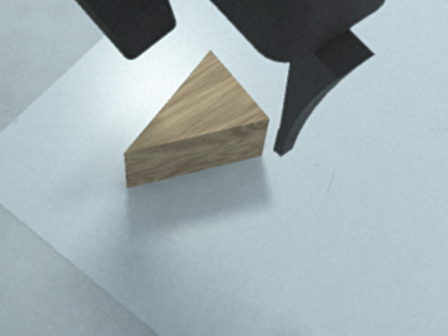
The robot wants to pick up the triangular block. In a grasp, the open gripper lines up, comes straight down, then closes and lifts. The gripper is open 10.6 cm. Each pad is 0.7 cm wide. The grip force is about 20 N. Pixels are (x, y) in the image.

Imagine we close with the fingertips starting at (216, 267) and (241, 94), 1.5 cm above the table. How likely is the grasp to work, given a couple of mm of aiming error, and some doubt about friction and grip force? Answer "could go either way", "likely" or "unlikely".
could go either way
